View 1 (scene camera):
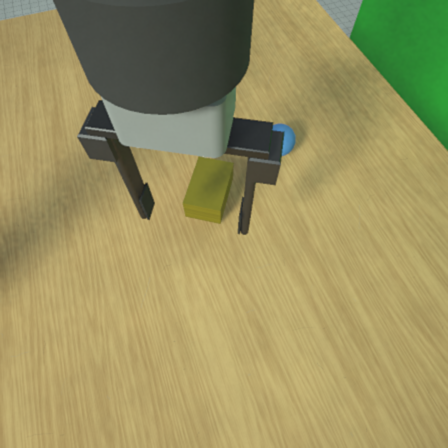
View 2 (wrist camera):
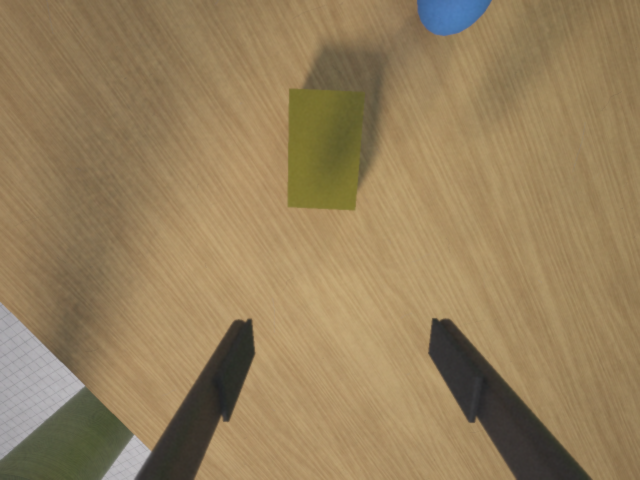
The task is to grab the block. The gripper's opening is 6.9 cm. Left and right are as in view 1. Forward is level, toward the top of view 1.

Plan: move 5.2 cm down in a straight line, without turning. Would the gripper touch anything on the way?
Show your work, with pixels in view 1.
Path of the gripper's tip: (195, 218) to (199, 244)
Height above the table: 8.6 cm to 3.4 cm
Nothing is in the way.
Answer: No
